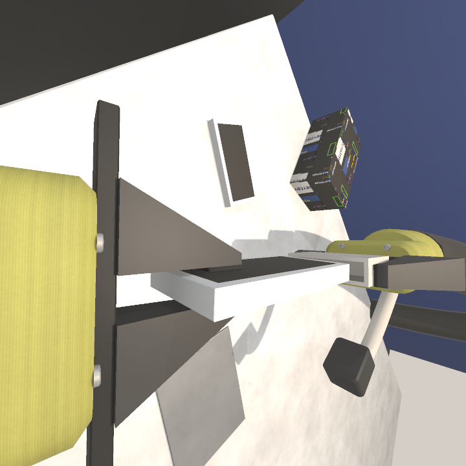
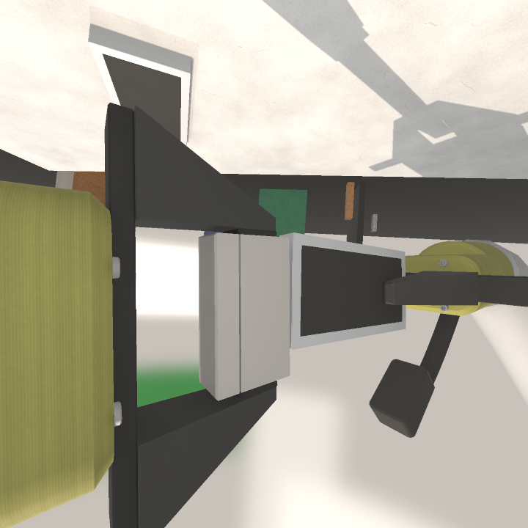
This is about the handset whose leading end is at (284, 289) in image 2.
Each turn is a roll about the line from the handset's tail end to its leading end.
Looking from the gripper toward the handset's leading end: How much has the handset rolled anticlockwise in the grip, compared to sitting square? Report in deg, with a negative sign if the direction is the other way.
-3
